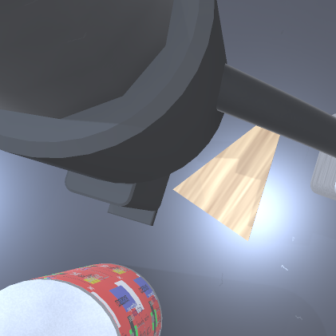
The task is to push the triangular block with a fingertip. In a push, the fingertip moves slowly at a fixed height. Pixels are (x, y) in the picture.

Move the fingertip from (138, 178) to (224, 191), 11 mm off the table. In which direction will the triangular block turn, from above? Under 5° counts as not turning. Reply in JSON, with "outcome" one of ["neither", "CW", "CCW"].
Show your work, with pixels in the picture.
In the picture, it goes mostly right.
The center of mass is at (238, 179).
The push's line passes below the center of mass.
Pushing right, below the center of mass, turns it counterclockwise.
Answer: {"outcome": "CCW"}
